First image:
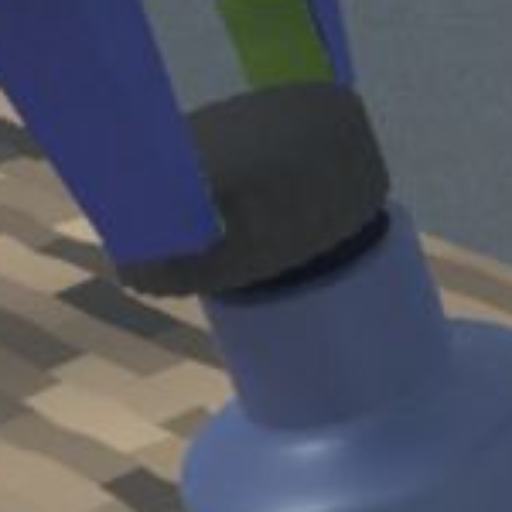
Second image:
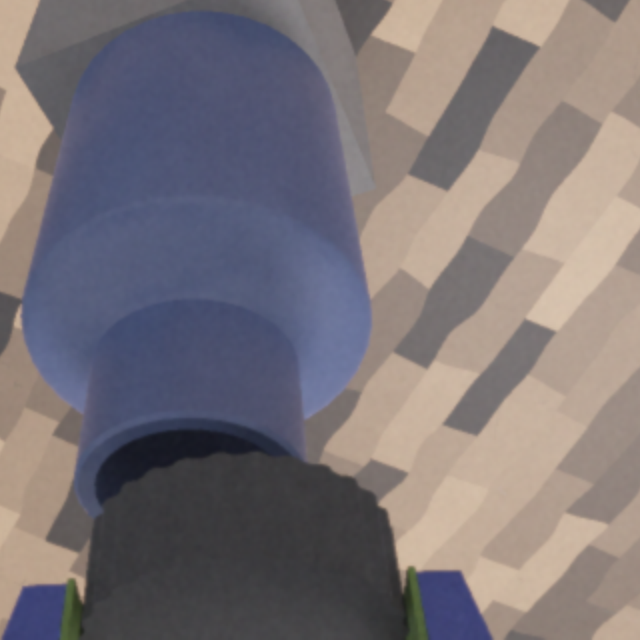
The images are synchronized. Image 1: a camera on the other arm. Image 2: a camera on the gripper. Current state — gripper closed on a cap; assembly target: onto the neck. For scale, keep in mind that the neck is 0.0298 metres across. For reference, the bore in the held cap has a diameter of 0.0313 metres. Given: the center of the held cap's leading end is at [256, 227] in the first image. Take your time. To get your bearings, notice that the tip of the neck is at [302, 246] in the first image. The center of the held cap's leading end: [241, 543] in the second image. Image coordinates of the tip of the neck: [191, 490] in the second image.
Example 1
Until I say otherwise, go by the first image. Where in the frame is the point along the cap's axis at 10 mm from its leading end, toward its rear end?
[228, 158]
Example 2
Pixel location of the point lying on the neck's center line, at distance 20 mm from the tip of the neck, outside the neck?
[252, 109]
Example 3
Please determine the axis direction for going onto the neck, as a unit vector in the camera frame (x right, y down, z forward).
[0.25, 0.88, 0.40]
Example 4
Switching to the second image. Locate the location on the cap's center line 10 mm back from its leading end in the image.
[243, 626]
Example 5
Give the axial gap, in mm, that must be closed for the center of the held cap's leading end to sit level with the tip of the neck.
6 mm
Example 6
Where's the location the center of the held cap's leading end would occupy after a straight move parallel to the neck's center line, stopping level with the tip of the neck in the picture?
[241, 496]
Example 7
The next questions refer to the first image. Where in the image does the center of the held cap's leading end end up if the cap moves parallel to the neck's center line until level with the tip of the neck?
[272, 270]
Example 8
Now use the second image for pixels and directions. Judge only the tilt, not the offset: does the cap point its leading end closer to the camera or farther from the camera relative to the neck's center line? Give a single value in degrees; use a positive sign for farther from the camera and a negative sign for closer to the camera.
-1
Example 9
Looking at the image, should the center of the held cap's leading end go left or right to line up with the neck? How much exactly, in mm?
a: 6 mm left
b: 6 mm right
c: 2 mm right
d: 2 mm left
a
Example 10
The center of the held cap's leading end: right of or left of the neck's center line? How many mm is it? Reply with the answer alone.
Right, 6 mm
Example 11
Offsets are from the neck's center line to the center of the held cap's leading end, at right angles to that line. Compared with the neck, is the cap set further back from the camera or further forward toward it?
Further back
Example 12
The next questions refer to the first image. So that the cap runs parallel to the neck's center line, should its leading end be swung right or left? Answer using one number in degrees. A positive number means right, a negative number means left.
-1
